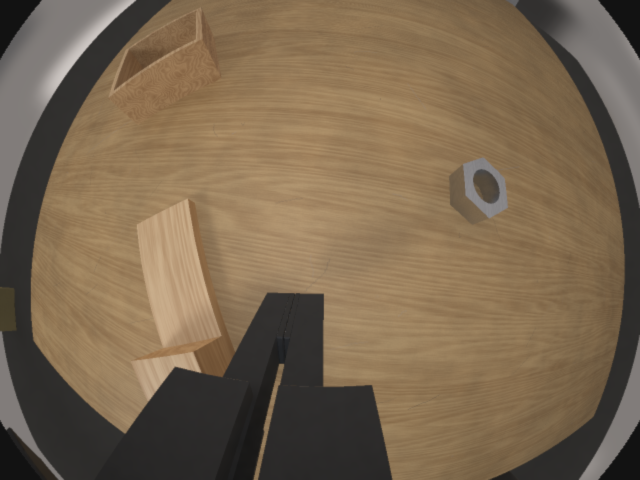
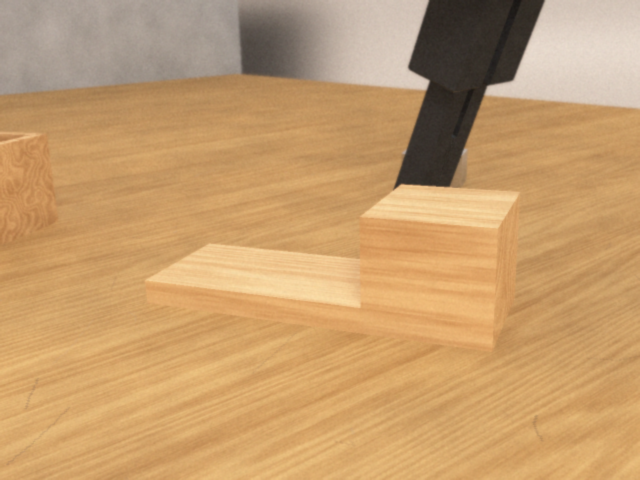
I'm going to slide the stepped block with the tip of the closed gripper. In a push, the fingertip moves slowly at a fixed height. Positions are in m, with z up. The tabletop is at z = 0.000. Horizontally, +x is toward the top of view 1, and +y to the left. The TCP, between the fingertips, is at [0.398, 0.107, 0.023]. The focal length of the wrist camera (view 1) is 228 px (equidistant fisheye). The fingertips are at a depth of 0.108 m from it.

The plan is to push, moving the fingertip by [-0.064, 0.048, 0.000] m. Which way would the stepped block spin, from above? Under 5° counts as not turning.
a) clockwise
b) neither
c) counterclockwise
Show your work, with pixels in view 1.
The push goes from [295, 304] to [217, 404].
In view 1, it goes mostly down.
The center of mass is at [185, 348]. Projected to the push's height, it's at [179, 351].
The push's line passes right of the center of mass.
Pushing down, right of the center of mass, turns it clockwise.
Answer: a

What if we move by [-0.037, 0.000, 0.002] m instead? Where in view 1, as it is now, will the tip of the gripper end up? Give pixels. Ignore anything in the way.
[296, 374]

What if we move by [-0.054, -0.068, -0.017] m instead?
[409, 379]

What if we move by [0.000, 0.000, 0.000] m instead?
[296, 304]

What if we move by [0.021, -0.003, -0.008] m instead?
[303, 262]
